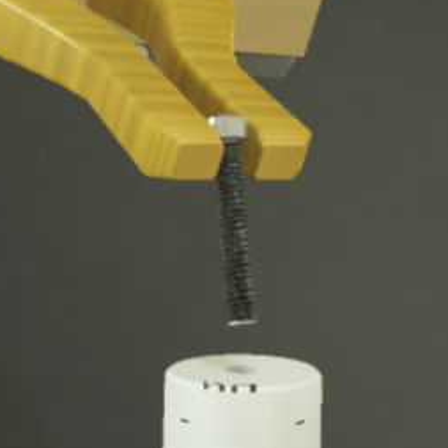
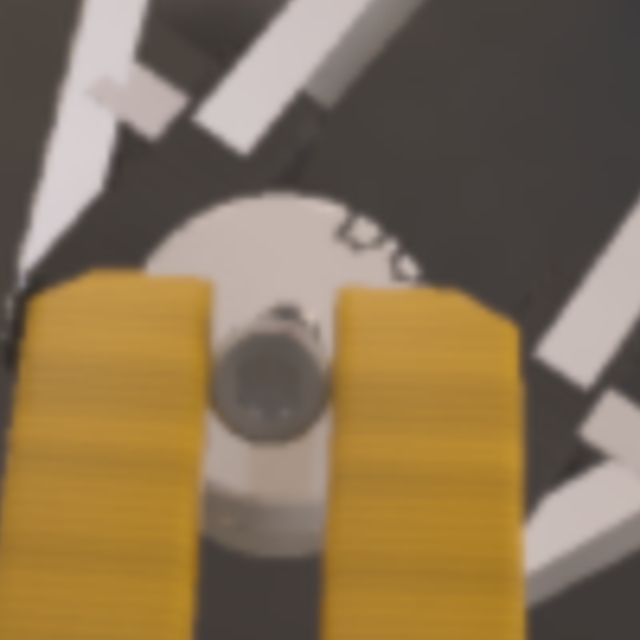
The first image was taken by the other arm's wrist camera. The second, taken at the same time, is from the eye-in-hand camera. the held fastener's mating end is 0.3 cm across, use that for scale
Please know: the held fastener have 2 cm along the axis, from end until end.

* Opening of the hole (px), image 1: [243, 369]
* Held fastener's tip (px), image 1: [241, 324]
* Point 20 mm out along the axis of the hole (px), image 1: [247, 154]
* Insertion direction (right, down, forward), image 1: [-0.02, 0.99, -0.12]
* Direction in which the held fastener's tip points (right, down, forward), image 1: [0.10, 0.94, -0.34]
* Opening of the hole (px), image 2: [280, 347]
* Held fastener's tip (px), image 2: [286, 335]
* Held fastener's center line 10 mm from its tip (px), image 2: [278, 358]
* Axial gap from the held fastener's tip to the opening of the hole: 4 mm
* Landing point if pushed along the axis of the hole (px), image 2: [285, 349]
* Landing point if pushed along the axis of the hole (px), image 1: [240, 369]
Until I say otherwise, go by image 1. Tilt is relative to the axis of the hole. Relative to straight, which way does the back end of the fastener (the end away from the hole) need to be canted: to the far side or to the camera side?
Camera side
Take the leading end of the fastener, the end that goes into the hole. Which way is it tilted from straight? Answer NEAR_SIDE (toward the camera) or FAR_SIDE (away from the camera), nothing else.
NEAR_SIDE
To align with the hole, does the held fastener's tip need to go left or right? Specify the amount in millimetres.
0 mm
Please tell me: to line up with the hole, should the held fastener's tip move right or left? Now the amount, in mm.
0 mm
